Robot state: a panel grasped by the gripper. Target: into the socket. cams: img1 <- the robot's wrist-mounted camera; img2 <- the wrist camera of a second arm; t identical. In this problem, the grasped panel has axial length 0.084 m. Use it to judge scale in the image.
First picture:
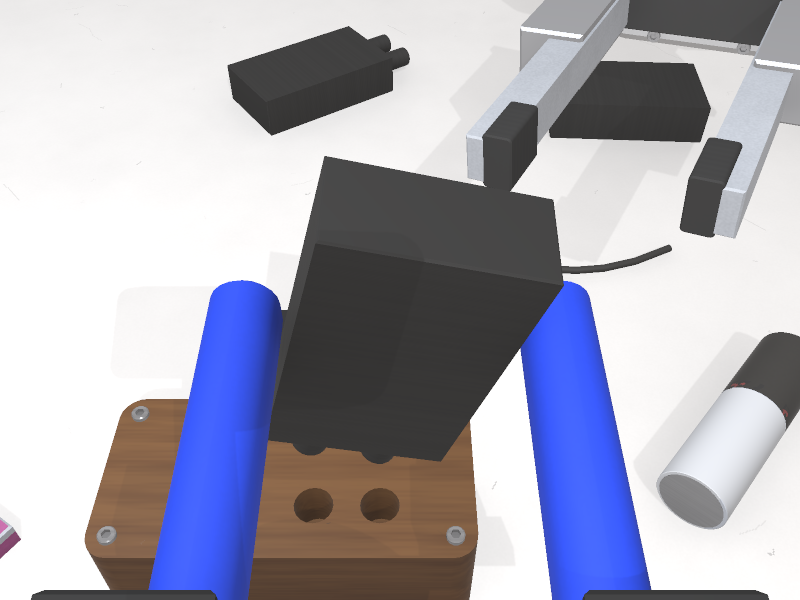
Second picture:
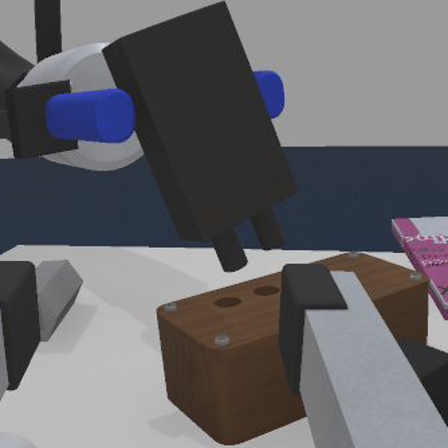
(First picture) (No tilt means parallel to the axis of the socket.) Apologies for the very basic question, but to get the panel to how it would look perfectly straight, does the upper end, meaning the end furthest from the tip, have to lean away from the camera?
Yes
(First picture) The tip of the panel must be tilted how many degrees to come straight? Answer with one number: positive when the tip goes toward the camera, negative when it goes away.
+11°
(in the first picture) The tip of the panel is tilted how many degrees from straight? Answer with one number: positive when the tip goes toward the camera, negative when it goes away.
-11°
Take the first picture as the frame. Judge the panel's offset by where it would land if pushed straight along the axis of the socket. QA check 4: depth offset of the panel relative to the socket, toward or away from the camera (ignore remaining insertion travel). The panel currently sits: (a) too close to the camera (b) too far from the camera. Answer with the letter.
b
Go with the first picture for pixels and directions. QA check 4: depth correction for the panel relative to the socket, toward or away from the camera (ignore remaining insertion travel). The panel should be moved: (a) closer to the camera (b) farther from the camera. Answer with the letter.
a
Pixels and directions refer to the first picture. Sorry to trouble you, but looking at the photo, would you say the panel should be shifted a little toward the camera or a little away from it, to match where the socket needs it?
toward
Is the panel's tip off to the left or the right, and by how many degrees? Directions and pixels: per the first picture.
The left, 13°
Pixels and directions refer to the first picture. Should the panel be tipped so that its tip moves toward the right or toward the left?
Its tip should move toward the right.
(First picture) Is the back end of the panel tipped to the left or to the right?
right
